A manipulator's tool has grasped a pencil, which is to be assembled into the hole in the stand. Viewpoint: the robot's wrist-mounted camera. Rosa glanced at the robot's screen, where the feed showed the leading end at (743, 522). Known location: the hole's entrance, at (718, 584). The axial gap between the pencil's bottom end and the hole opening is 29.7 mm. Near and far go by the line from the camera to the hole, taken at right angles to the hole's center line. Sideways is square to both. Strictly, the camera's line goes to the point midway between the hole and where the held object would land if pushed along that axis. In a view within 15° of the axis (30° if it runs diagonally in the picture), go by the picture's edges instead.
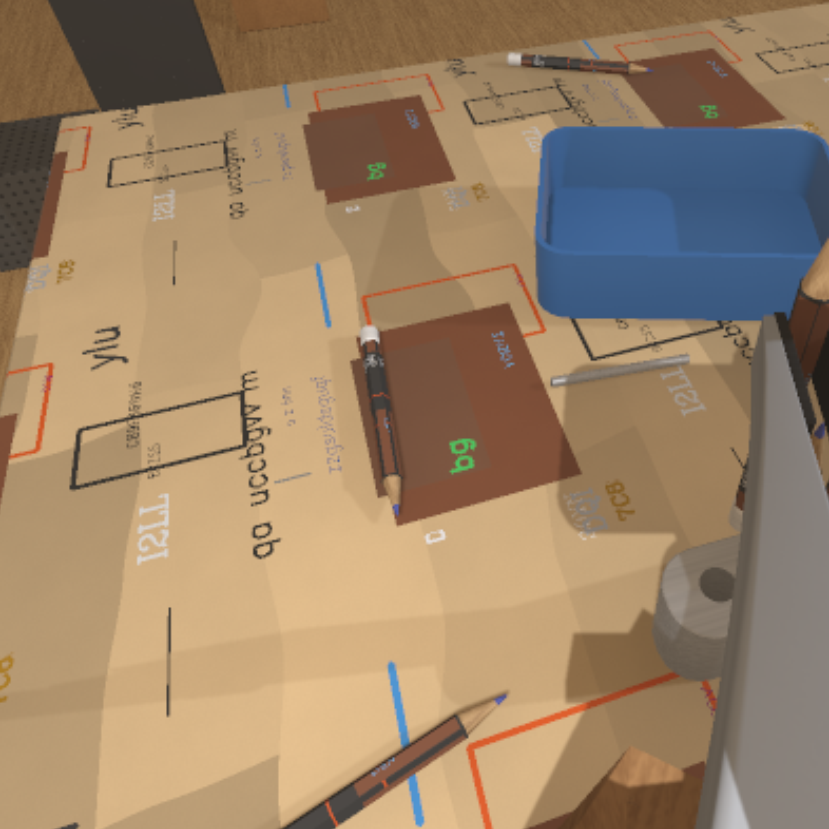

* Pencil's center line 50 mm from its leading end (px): (786, 389)
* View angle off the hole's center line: 28.8°
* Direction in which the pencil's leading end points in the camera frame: [0.00, 0.68, 0.73]
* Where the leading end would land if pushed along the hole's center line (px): (724, 579)
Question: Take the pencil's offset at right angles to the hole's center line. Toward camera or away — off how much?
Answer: 2.2 mm away from the camera.
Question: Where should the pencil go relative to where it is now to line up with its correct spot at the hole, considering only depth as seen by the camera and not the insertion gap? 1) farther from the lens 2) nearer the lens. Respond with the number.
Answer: 2
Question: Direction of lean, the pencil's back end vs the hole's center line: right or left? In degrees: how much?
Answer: 0.0°
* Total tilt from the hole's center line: 0.0°
